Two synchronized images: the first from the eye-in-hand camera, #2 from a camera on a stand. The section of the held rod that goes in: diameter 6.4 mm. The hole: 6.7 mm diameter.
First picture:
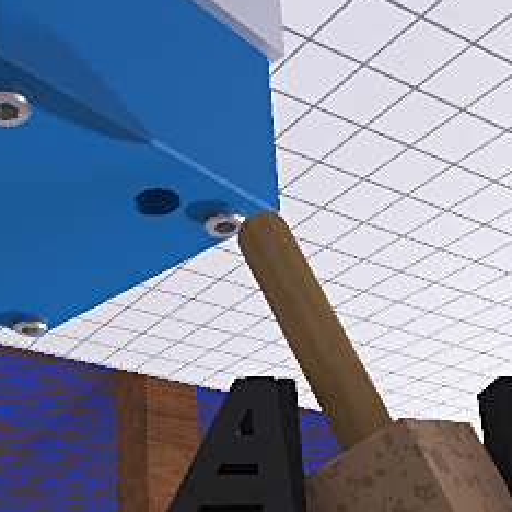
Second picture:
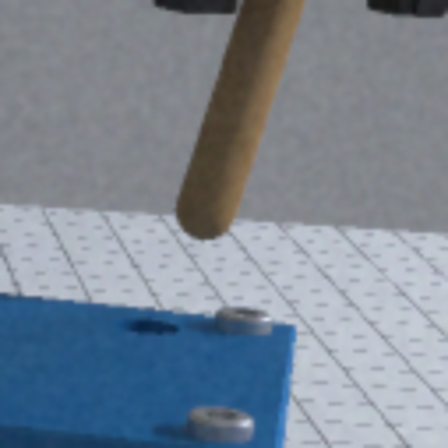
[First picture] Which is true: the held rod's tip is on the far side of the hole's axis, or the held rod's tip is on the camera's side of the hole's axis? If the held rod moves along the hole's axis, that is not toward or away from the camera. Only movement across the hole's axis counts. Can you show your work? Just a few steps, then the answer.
The first picture: tip at (253, 217), hole at (156, 202)
The second picture: tip at (196, 238), hole at (146, 326)
Let g be the gap along the axis, d the offset away from the first picture's camera, and s the offset to the right in the first picture
s ≈ 12.4 mm
In the first picture it looks 2.4 mm out along the axis: 0.84 g + 0.54 d - 0.03 s = 2.4
In the second picture it looks 9.8 mm out along the axis: 0.98 g - 0.15 d + 0.15 s = 9.8
Solving: g = 7.2 mm, d = -6.0 mm
So: Camera's side
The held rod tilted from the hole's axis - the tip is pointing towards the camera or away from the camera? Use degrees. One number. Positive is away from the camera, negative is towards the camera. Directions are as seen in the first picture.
+2
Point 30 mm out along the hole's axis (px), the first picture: (162, 410)
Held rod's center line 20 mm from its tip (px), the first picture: (322, 349)
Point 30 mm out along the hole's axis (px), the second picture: (175, 32)
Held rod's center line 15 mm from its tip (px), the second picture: (240, 104)
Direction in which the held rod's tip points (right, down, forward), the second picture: [-0.31, 0.95, 0.01]
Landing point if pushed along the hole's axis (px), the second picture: (189, 304)
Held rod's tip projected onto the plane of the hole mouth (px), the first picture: (249, 168)
